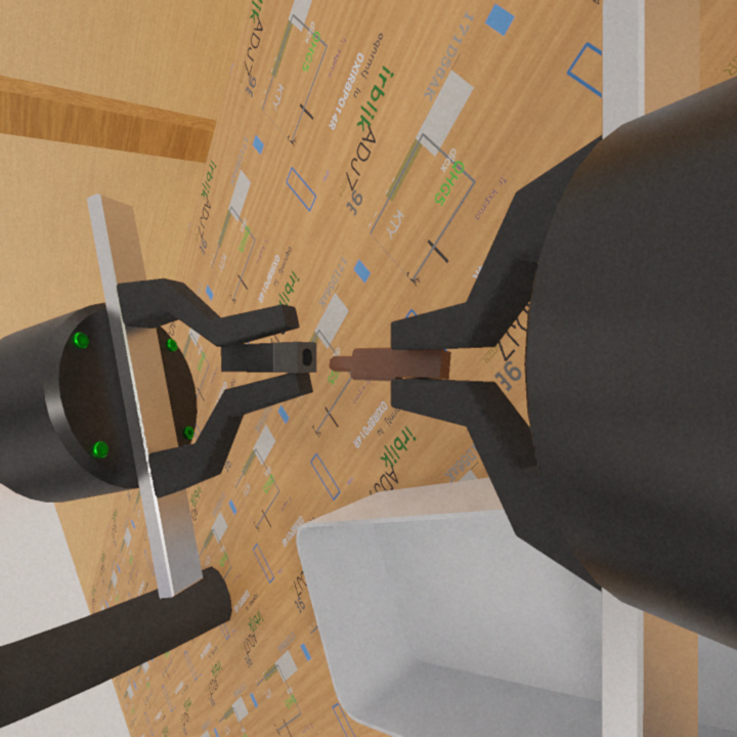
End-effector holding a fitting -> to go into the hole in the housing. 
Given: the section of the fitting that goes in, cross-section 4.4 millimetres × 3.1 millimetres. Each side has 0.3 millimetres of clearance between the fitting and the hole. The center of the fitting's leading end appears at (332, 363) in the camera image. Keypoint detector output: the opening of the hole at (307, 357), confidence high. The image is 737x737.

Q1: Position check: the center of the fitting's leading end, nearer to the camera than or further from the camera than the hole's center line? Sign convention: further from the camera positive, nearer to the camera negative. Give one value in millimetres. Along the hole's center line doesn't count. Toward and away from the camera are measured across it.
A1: 0.8
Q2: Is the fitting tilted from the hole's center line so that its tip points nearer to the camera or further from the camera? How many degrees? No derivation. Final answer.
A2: further, 0.8°
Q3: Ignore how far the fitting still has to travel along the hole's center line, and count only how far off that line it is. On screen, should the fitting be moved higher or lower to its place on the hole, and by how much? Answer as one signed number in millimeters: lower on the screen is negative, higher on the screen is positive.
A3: +1.9 mm
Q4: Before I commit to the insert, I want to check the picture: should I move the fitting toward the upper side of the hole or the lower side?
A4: Move it toward the upper side in the picture.
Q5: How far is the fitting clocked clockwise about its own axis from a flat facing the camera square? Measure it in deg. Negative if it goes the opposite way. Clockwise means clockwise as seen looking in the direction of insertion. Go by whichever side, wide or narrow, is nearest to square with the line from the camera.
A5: 7.8
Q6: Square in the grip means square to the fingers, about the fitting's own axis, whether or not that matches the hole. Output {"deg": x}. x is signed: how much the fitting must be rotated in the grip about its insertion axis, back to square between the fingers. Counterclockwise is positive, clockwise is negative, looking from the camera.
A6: {"deg": 8.1}
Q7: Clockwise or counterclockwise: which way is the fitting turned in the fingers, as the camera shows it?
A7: clockwise
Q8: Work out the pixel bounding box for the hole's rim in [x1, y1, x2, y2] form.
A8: [302, 348, 311, 365]
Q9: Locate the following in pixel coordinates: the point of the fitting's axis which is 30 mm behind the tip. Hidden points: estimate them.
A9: (420, 364)
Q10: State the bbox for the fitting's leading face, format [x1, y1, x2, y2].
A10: [329, 358, 335, 369]
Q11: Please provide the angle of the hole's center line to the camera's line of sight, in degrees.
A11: 42.7°
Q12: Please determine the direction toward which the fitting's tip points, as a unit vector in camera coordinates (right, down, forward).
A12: [-0.75, -0.01, 0.66]
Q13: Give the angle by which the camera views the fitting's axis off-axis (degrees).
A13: 44.8°
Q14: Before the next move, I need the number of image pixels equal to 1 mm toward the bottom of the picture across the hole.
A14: 3.5
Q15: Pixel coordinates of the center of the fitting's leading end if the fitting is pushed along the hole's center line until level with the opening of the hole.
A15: (309, 363)
